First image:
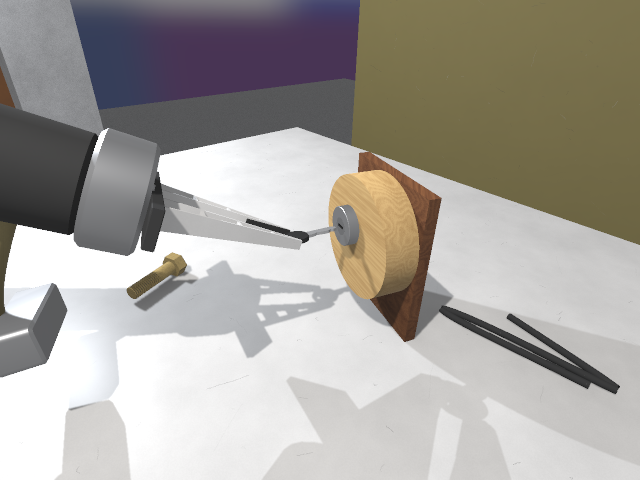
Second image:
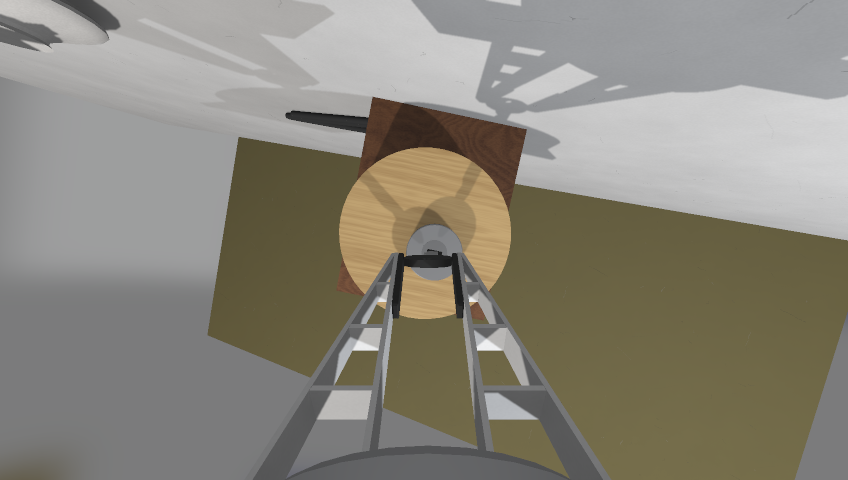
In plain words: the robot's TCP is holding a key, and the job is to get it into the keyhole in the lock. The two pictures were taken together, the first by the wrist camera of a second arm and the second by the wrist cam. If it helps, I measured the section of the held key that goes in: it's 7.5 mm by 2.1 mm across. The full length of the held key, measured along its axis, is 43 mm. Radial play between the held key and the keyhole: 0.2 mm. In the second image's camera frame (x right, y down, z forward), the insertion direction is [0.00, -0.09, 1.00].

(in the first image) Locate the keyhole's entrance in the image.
(340, 226)
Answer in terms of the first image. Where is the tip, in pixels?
(335, 228)
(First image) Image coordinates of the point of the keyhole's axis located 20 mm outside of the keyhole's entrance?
(315, 230)
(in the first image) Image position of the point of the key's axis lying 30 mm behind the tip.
(298, 237)
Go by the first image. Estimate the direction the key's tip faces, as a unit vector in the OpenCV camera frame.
[0.90, -0.22, 0.38]
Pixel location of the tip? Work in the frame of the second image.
(430, 253)
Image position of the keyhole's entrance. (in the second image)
(434, 252)
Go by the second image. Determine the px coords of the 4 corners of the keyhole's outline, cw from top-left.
(427, 248), (442, 251), (441, 256), (426, 253)
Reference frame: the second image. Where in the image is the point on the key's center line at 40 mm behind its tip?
(427, 262)
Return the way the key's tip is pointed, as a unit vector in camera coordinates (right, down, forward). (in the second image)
[0.05, -0.06, 1.00]
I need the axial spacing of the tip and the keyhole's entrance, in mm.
4.7 mm
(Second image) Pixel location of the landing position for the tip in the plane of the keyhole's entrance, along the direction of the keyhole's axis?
(430, 252)
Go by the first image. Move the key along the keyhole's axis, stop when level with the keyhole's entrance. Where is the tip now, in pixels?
(341, 227)
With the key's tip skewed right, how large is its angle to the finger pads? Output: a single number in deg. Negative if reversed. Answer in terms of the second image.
+3
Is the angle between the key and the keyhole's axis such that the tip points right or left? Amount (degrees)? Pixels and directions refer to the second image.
right, 3 deg
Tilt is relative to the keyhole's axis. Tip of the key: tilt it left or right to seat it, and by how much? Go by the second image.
Left by 3°
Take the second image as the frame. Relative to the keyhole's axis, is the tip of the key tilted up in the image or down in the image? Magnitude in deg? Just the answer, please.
down, 1 deg
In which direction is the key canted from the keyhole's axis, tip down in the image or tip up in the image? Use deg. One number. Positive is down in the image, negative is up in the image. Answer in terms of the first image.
-2
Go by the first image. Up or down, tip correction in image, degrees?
Down 2°
